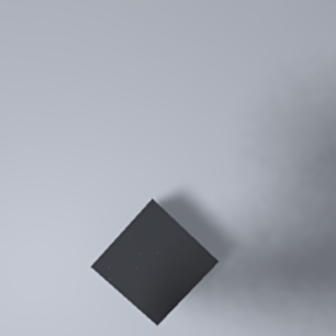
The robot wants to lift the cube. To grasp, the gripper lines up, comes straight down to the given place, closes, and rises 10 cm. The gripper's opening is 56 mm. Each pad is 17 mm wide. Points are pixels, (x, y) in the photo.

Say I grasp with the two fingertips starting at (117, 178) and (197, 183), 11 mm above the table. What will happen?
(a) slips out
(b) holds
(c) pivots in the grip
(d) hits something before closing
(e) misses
e
